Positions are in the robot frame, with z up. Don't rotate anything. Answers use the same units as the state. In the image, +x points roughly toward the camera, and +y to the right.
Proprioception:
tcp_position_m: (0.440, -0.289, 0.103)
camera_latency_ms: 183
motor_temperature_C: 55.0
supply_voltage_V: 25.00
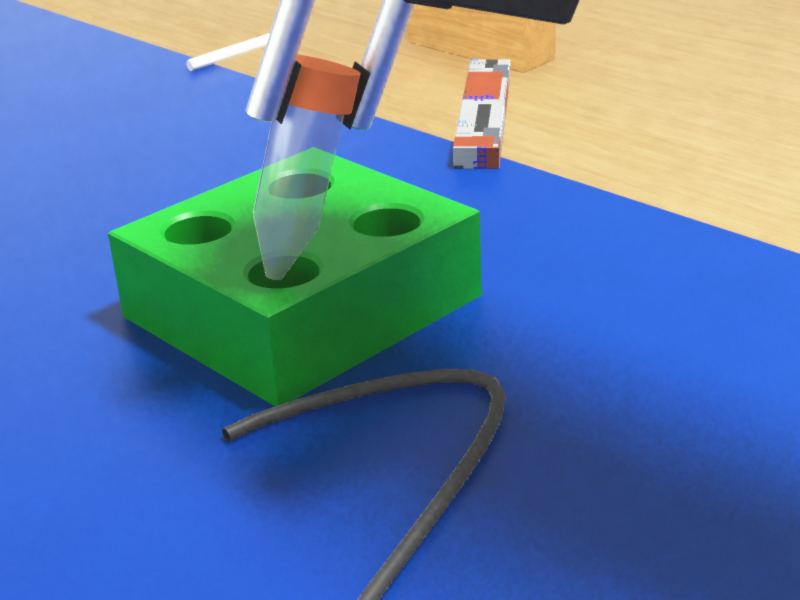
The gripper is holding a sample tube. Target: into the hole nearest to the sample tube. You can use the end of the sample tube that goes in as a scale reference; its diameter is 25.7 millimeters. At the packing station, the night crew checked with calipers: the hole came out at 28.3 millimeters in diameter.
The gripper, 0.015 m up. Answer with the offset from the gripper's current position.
(0.000, 0.000, 0.015)
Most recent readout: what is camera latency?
183 ms
